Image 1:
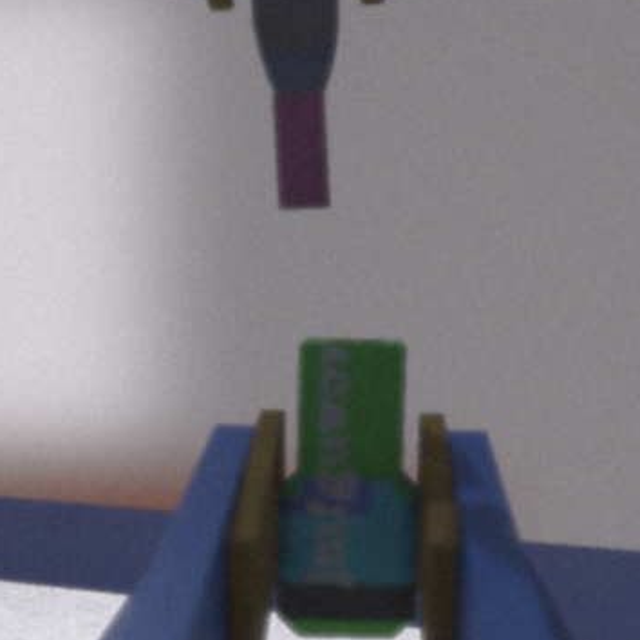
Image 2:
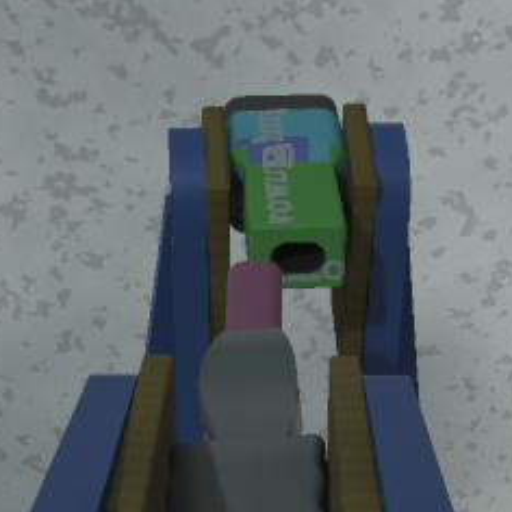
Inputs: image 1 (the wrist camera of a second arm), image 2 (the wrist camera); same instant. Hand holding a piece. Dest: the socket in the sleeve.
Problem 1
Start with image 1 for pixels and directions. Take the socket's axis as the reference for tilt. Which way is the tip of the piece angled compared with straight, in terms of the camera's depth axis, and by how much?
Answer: Away from the camera, 3°
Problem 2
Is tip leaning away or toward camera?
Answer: away
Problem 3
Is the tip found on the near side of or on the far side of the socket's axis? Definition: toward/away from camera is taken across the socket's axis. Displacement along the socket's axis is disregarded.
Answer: far side
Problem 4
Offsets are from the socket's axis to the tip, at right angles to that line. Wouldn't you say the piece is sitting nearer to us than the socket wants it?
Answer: No
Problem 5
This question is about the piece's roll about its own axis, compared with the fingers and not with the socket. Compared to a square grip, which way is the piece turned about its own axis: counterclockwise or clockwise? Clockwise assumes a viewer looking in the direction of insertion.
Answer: counterclockwise
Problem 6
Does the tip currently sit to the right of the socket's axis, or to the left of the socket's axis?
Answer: left
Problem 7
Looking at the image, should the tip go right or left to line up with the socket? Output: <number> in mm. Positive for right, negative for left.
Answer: +4.6
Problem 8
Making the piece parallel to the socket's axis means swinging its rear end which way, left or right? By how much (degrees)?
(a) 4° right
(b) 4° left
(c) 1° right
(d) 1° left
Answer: a
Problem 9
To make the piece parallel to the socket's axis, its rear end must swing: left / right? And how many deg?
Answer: 4° right
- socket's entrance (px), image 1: (353, 340)
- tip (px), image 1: (304, 209)
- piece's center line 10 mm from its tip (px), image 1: (298, 97)
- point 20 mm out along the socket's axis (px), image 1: (358, 110)
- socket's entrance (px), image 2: (297, 258)
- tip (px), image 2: (254, 273)
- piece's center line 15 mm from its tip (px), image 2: (252, 383)
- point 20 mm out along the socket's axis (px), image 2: (316, 383)
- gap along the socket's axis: 11.7 mm
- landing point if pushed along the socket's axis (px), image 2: (247, 205)
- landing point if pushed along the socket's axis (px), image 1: (302, 336)
